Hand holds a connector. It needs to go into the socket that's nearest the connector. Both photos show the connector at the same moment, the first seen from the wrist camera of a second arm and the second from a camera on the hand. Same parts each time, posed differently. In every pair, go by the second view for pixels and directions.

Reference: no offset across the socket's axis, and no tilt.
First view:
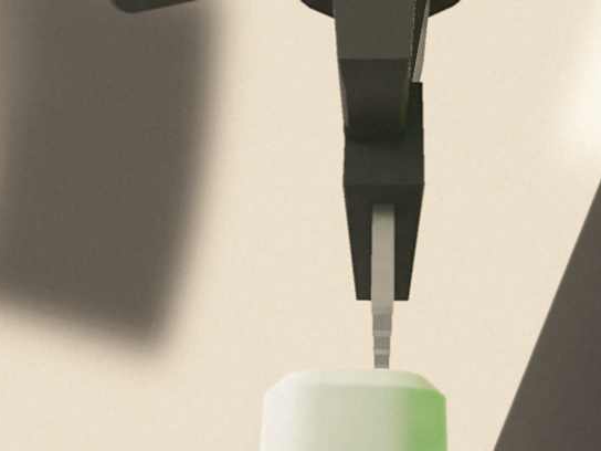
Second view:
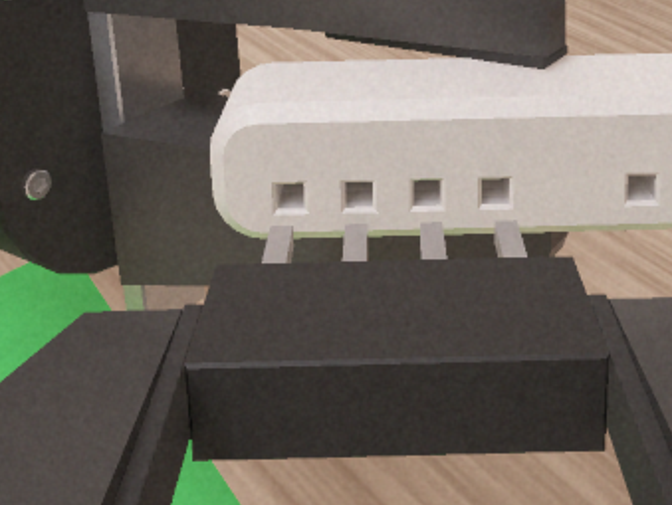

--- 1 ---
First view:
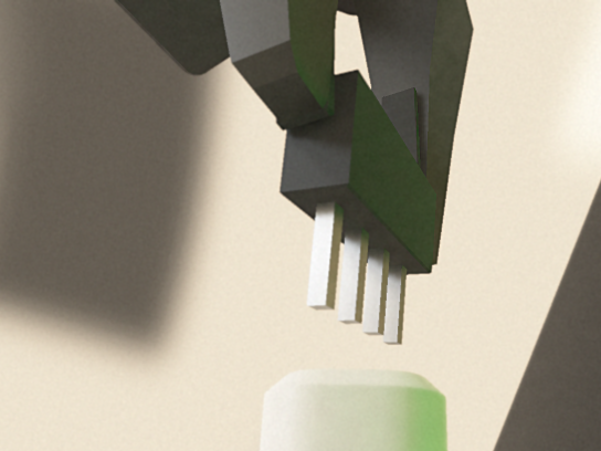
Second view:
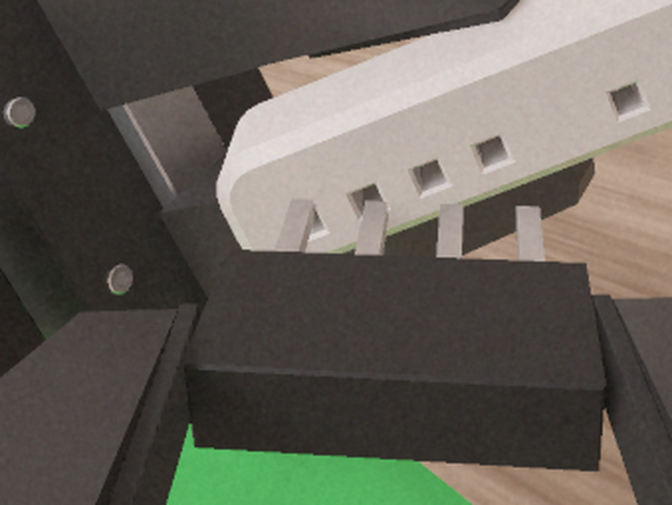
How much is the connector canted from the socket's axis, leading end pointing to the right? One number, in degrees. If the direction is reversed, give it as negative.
7
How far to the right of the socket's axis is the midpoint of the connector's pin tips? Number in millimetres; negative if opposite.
1.5
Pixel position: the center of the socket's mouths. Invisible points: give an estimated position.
(399, 189)
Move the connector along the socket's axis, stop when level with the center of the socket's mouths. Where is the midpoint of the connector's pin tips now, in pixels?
(409, 162)
